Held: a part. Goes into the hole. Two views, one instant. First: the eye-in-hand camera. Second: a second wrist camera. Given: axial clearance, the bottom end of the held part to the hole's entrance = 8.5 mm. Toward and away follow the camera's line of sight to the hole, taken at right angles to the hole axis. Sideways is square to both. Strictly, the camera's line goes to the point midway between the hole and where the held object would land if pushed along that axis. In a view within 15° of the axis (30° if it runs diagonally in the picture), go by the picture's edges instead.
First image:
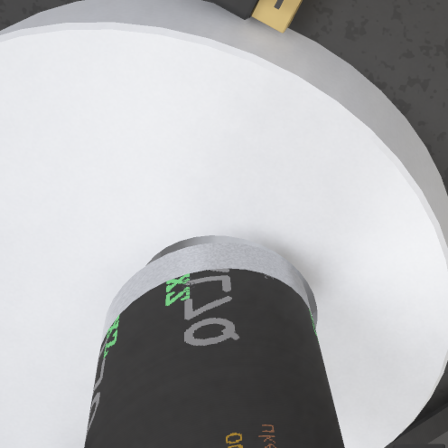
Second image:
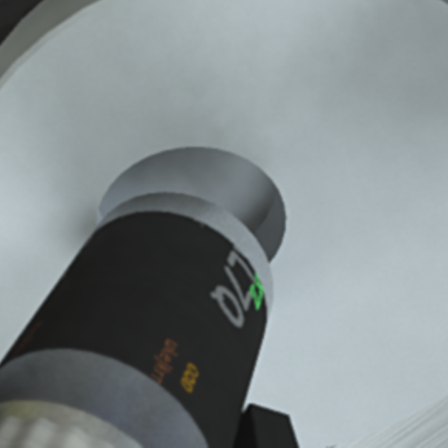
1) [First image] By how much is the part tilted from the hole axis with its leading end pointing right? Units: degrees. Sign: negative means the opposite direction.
-18

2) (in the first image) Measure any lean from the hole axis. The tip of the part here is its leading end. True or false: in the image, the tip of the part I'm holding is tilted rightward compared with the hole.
False

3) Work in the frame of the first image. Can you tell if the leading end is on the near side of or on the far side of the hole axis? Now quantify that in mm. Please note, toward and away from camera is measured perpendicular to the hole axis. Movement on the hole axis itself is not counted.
Near side, 5.3 mm

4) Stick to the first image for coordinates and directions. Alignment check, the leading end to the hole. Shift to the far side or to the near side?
Far side

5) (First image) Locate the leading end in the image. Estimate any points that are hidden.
[211, 316]

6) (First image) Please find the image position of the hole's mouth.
[227, 309]

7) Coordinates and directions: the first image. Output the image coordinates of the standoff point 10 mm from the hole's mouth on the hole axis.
[211, 344]

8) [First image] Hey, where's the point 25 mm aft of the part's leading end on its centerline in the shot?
[216, 415]

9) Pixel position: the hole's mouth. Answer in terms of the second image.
[190, 227]

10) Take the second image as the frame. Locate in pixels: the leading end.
[179, 274]

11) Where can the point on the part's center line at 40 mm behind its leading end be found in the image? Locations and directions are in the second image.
[118, 400]

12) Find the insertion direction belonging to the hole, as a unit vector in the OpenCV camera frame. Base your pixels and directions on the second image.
[0.00, -0.48, 0.88]

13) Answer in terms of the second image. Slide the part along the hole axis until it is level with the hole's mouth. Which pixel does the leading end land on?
[176, 247]

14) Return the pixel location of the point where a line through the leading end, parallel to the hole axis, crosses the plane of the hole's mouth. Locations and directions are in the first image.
[224, 288]
